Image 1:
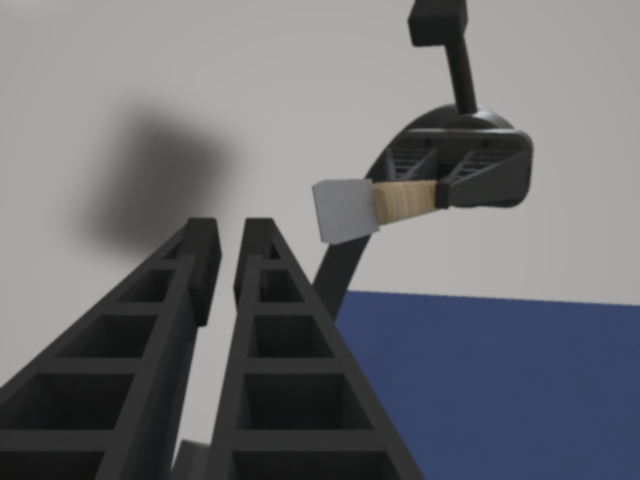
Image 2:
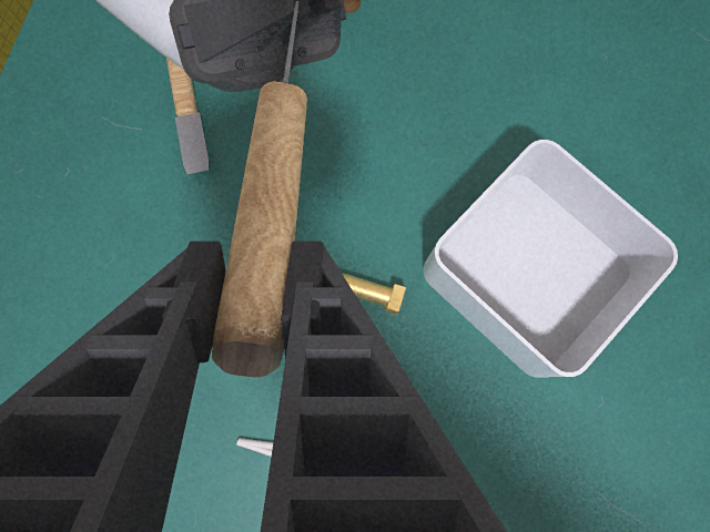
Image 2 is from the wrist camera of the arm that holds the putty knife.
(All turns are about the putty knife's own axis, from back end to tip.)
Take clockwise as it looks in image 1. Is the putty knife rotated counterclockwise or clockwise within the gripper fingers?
Counterclockwise
